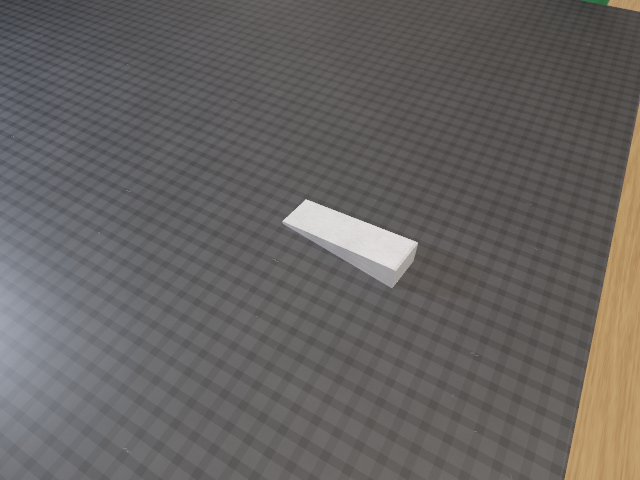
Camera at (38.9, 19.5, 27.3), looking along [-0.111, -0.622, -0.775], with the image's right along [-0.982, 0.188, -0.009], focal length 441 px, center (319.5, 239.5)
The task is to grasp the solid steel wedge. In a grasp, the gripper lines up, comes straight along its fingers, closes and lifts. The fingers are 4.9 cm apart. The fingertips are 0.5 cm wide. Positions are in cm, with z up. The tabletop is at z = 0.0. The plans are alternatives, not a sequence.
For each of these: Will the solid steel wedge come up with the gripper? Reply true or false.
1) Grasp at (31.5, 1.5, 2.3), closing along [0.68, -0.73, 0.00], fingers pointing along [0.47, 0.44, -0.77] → false
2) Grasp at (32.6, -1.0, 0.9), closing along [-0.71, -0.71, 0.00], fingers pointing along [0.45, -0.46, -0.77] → true
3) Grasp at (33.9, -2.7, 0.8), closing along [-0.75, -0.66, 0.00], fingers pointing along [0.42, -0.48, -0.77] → true
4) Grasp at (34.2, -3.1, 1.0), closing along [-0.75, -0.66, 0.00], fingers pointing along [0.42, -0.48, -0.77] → true
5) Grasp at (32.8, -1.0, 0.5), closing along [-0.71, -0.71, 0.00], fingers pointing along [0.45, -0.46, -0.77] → true
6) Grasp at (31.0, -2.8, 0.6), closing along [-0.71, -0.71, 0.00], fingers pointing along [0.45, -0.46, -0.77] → false
